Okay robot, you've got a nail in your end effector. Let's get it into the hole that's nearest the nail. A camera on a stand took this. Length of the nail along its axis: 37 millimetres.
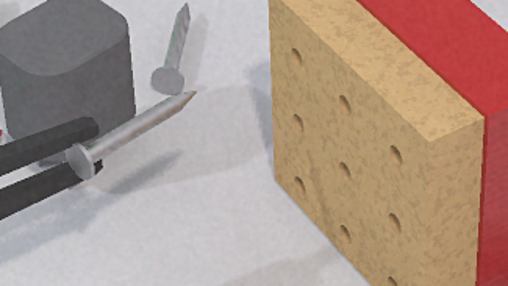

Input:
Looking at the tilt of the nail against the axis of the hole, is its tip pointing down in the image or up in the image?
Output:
Up
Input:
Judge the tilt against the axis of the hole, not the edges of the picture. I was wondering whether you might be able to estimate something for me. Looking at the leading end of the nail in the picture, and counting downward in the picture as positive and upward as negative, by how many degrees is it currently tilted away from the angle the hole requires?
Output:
-7°
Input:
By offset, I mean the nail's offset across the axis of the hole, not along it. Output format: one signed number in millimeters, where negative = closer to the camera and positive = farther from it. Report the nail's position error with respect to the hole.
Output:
2.0
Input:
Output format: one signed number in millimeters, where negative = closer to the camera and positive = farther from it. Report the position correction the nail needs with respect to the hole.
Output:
-2.0
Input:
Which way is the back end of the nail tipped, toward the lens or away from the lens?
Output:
Toward the lens
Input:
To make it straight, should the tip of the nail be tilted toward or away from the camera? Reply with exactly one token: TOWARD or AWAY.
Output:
TOWARD
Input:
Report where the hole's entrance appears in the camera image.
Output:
[297, 58]
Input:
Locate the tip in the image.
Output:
[195, 91]
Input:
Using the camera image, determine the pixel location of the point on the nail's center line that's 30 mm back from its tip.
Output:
[100, 148]
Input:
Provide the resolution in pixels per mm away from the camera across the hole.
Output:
1.6
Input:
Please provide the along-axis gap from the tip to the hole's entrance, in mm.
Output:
27.3 mm
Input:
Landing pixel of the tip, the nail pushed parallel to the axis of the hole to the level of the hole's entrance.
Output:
[291, 52]
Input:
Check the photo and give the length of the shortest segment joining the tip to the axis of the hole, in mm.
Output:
2.7 mm
